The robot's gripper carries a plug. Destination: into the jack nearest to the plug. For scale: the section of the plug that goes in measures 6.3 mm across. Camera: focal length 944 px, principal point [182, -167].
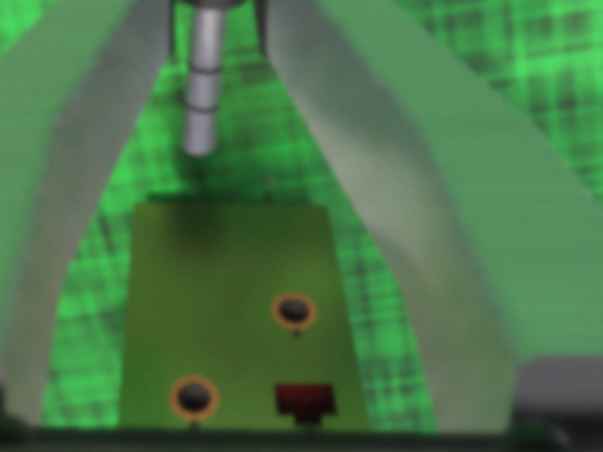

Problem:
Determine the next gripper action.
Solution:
Swing the plug's tail end 3° to the left and 5° toward the viewer, pivoting on its tip. Move the plug 0.1 cm to the right. Then guide it straight in.
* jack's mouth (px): [193, 397]
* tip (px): [197, 148]
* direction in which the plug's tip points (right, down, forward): [-0.07, 0.96, 0.25]
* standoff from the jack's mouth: 6.2 cm
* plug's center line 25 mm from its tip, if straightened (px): [200, 27]
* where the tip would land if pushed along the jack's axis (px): [191, 399]
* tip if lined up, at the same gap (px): [200, 147]
